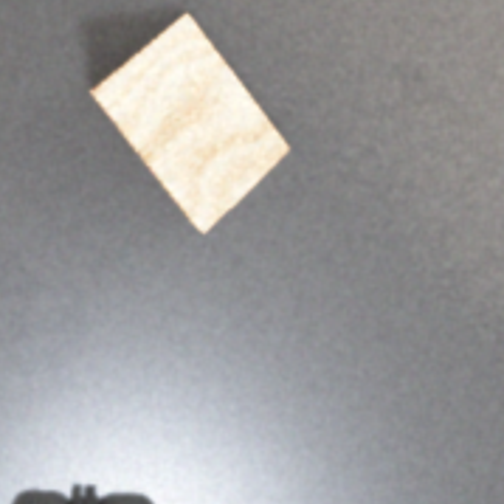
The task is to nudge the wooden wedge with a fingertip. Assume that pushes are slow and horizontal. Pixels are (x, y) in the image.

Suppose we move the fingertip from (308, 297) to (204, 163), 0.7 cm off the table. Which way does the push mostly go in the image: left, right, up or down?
up

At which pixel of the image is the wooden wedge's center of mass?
(180, 130)

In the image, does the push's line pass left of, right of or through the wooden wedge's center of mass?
Through it

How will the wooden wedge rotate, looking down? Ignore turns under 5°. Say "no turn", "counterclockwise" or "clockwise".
no turn
